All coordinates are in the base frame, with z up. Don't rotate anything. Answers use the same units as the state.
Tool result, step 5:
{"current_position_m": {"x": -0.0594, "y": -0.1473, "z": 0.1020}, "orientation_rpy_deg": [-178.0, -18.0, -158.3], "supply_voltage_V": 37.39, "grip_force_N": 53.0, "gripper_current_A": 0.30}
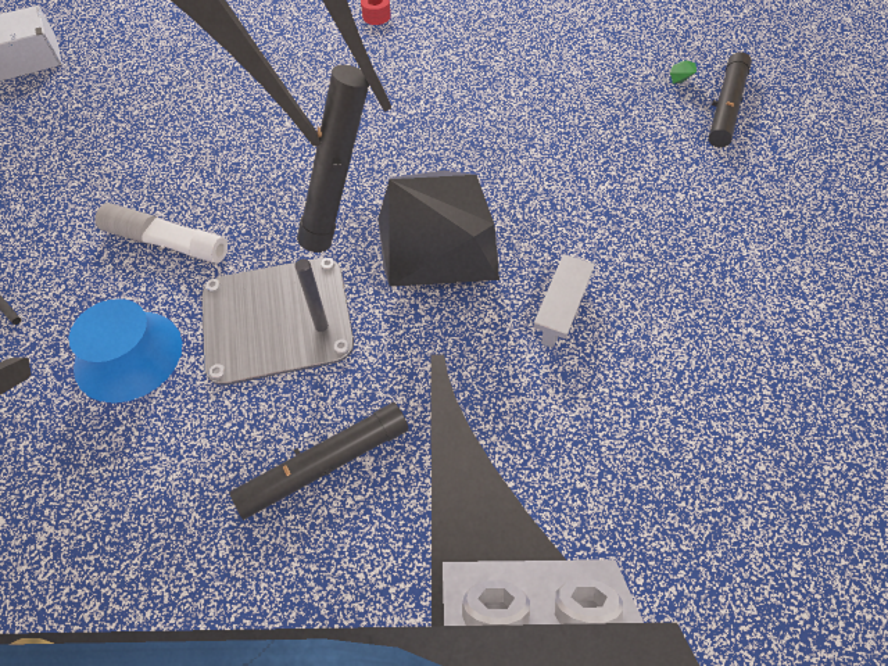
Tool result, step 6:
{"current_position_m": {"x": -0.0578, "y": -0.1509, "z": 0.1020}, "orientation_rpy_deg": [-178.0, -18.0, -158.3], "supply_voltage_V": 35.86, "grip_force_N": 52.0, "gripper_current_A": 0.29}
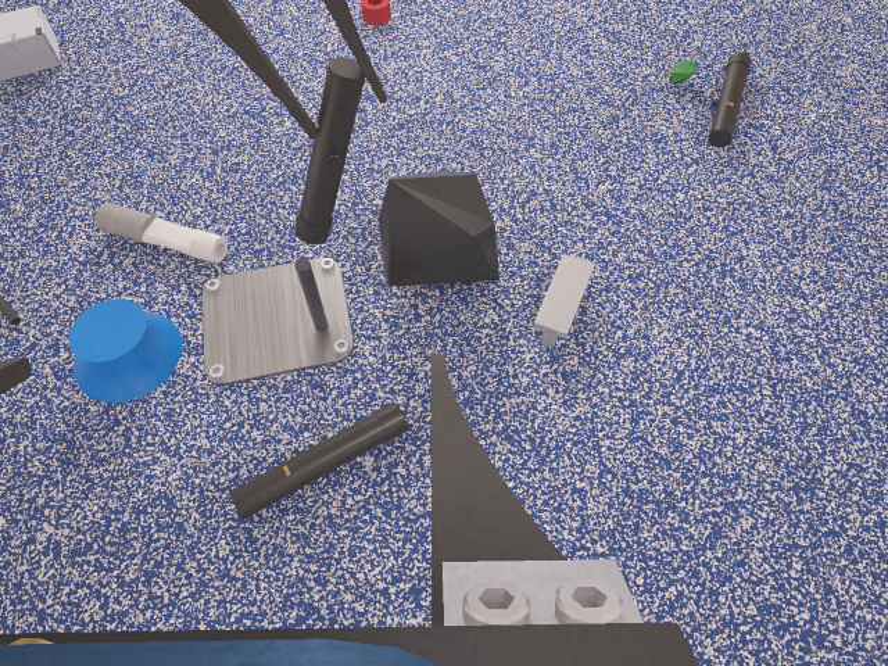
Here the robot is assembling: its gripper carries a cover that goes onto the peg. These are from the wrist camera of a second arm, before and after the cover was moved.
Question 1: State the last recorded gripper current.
0.29 A
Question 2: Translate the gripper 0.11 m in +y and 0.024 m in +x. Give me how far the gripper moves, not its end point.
{"x": 0.0240, "y": 0.1100, "z": 0.0000}
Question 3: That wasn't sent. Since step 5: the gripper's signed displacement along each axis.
{"x": 0.0016, "y": -0.0036, "z": 0.0000}
